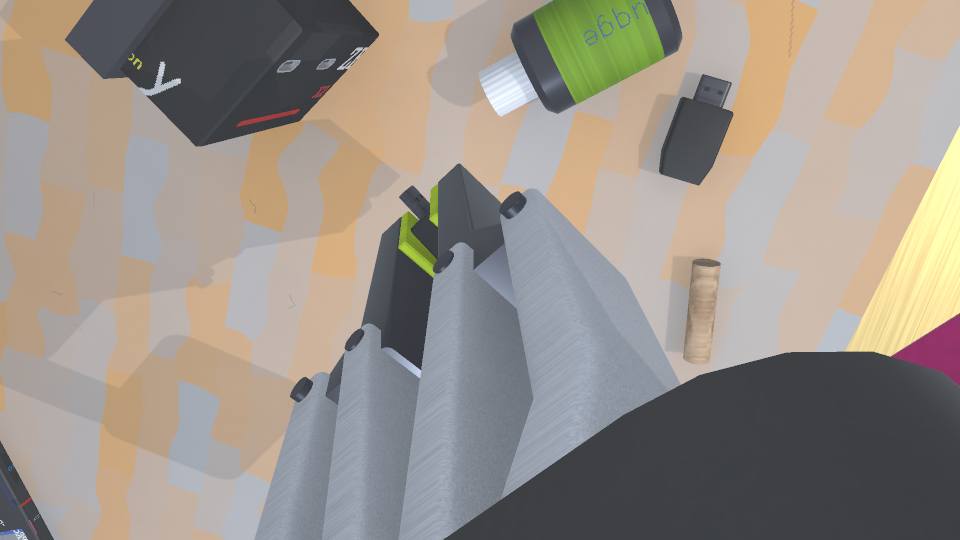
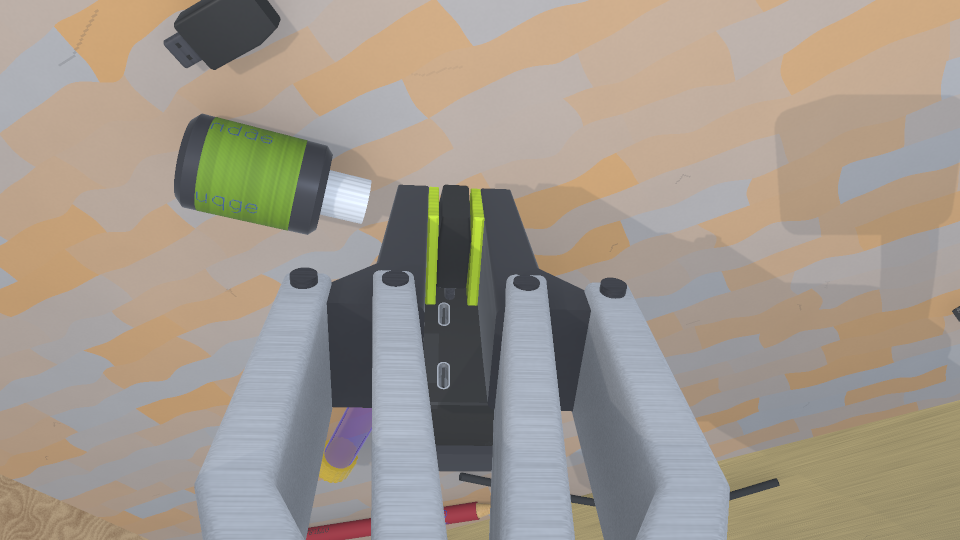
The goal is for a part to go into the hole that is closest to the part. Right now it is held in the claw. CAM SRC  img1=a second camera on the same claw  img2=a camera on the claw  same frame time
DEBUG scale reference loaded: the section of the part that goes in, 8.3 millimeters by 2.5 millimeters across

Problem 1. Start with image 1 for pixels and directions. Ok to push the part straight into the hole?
Yes. It's lined up and straight, so slide it straight in.
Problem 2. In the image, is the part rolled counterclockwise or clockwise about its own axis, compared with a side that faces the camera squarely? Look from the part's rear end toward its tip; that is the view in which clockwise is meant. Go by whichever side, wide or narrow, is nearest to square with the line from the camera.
Counterclockwise
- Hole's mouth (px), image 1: (288, 66)
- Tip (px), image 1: (405, 190)
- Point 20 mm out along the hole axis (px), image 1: (352, 134)
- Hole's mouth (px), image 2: (443, 375)
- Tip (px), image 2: (449, 288)
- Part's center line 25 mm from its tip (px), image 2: (455, 212)
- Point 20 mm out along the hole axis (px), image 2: (446, 331)
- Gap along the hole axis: 37 mm
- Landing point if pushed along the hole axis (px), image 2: (443, 375)
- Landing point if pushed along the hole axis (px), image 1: (289, 65)
